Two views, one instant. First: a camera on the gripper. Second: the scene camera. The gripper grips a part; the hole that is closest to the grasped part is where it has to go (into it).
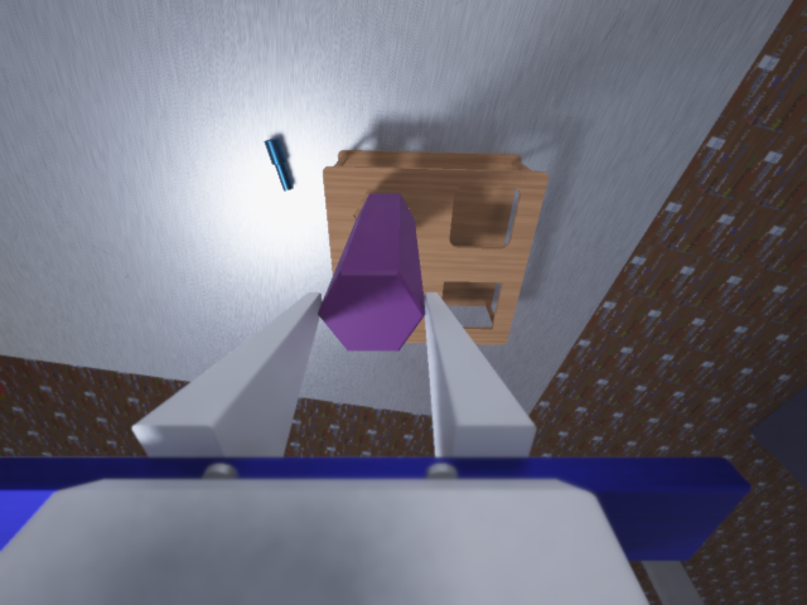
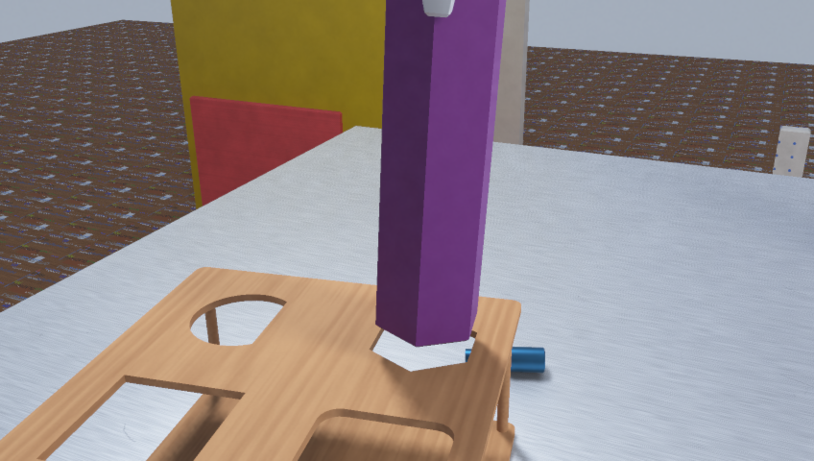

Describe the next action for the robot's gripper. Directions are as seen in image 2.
Tilt the part's rear end 3° to the left, pivoting on its leading end. Shift the part 1.1 mm to the left and 2.0 mm away from the viewer. Then guide it straight in.
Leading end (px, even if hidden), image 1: (385, 219)
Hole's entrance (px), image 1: (383, 216)
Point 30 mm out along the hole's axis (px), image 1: (381, 232)
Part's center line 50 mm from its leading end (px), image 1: (381, 244)
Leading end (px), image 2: (427, 321)
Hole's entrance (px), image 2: (424, 340)
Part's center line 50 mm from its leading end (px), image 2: (435, 195)
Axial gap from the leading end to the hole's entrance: 9.5 mm
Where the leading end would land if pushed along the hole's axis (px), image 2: (427, 343)
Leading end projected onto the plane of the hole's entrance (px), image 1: (386, 214)
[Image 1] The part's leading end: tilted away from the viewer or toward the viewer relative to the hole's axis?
Away
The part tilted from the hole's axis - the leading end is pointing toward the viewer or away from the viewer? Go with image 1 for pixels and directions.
Away
